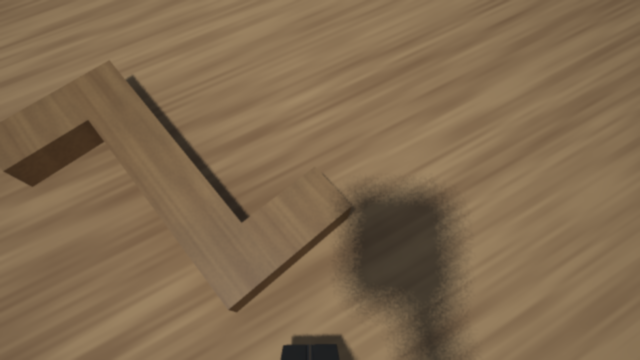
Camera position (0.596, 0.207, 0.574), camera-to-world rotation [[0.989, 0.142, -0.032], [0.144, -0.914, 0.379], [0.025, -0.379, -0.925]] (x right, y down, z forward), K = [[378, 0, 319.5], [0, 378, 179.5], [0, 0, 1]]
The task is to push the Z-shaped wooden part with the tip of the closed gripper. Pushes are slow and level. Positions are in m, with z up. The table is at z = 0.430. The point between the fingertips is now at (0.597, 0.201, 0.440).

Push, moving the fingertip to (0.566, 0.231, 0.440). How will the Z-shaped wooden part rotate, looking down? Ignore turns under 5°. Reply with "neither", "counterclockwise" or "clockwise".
neither
